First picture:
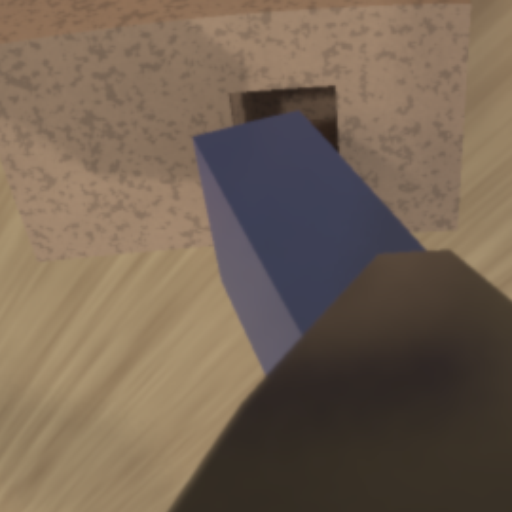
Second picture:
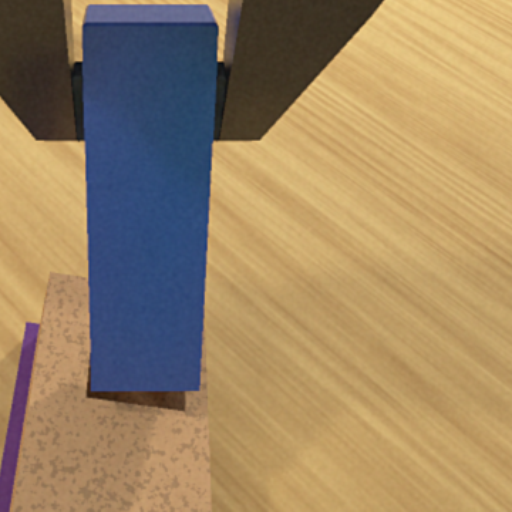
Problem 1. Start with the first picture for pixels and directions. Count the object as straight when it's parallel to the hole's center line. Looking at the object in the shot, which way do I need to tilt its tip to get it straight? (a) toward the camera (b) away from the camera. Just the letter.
a
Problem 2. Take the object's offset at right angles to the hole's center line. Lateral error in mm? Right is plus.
-4.2 mm
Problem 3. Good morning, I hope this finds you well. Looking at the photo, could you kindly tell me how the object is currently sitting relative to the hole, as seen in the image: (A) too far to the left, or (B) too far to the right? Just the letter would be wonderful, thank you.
A
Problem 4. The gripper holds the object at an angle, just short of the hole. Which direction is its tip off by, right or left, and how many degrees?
Left, 17 degrees
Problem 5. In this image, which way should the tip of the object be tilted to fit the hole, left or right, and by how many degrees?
Right, 17 degrees
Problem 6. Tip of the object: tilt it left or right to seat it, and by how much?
Right by 17°
